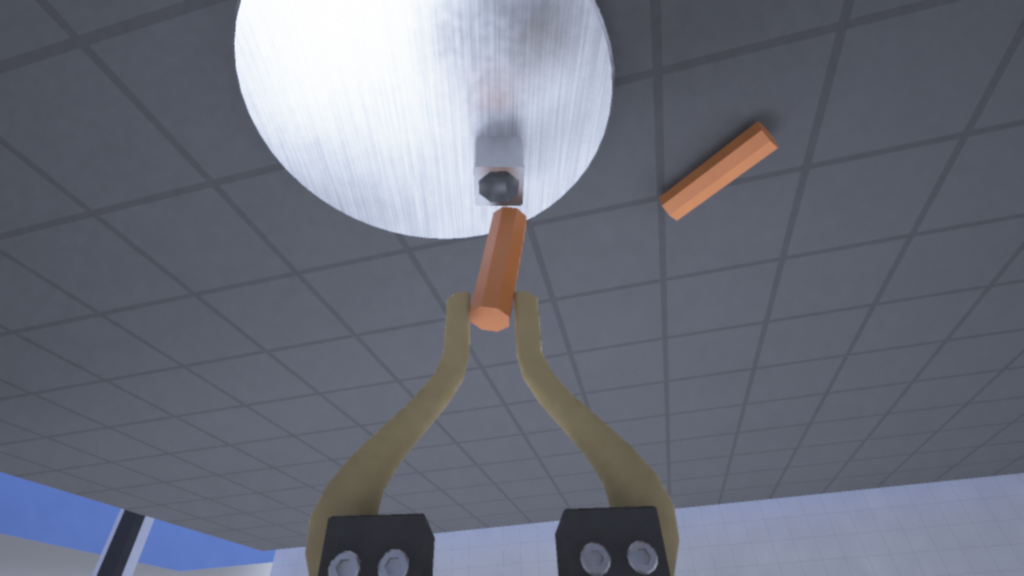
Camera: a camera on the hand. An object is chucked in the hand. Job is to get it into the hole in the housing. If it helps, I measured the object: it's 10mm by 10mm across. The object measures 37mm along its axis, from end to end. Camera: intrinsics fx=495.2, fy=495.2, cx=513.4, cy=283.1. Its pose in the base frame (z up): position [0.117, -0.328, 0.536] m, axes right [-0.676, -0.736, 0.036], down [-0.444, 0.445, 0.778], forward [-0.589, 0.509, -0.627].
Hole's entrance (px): [498, 187]
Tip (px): [509, 219]
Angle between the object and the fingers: 10°
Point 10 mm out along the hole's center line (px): [499, 211]
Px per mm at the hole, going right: 3.5
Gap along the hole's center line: 2.9 mm

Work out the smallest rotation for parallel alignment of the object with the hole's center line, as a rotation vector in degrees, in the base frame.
[6, -7, 0]

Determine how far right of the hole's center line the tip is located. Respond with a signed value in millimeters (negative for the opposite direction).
+2.9

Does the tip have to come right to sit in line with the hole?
No

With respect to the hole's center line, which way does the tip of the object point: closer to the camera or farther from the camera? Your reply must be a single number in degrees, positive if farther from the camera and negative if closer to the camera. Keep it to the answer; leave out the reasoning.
+1

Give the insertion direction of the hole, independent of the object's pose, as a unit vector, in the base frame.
[0.00, 0.00, -1.00]

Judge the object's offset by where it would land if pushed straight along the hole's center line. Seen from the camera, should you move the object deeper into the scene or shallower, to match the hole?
Shallower

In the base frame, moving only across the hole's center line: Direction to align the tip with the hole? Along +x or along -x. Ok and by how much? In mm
9.4 mm +x

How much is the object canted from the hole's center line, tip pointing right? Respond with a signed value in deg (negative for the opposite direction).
+10

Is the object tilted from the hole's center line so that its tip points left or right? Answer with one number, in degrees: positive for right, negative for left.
+10
